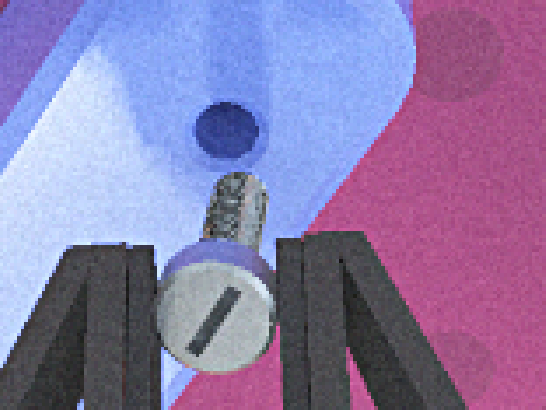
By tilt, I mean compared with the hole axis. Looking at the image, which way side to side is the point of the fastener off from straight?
Right

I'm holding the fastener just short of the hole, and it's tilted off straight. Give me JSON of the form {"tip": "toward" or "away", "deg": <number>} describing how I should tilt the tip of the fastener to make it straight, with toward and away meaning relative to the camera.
{"tip": "toward", "deg": 5}

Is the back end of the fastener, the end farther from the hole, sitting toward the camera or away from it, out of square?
Toward the camera

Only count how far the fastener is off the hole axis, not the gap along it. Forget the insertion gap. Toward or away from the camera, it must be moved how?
Toward the camera

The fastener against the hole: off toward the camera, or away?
away

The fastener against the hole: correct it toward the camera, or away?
toward the camera

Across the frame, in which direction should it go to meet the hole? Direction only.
left

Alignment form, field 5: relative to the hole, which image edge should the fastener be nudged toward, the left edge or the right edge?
Left edge

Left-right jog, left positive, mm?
1.2 mm
